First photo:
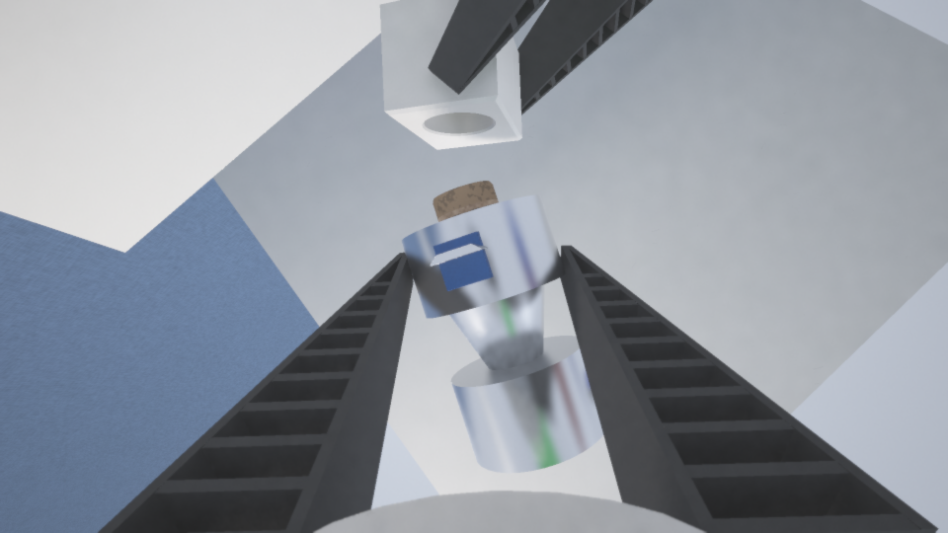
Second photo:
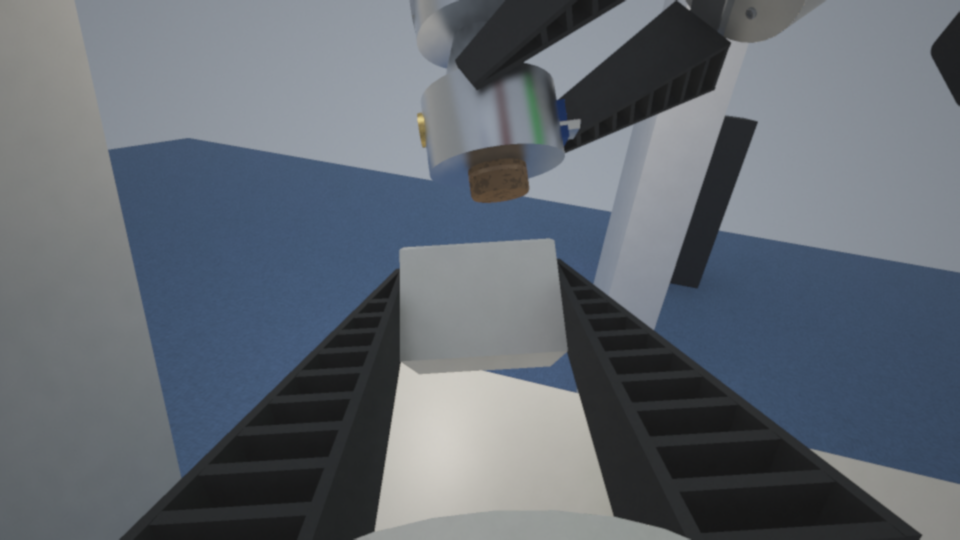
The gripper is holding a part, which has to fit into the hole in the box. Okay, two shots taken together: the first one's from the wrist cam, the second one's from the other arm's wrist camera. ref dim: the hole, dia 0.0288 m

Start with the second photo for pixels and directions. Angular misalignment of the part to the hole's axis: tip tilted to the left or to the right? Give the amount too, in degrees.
Right, 3 degrees

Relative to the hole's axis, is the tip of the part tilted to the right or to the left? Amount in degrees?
Right, 3 degrees

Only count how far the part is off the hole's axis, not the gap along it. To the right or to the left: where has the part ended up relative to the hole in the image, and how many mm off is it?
To the right, 6 mm

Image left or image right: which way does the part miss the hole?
Image right

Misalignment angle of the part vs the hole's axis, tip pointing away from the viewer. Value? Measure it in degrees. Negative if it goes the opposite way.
15

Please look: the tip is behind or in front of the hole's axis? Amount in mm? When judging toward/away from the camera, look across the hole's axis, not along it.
In front, 1 mm

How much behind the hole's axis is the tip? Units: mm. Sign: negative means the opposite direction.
-1
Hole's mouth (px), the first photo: [459, 125]
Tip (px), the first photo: [461, 191]
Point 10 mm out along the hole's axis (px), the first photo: [460, 149]
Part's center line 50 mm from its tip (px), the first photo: [500, 310]
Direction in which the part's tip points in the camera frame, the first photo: [-0.31, -0.95, 0.00]
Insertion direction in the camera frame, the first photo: [-0.04, -1.00, 0.00]
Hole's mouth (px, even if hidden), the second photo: [491, 260]
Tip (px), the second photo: [500, 195]
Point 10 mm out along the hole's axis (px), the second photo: [489, 237]
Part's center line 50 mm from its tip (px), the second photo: [485, 83]
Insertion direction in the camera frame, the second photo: [0.06, 0.95, -0.32]
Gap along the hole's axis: 28 mm
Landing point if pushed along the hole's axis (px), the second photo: [505, 258]
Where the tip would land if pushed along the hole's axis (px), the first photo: [458, 120]
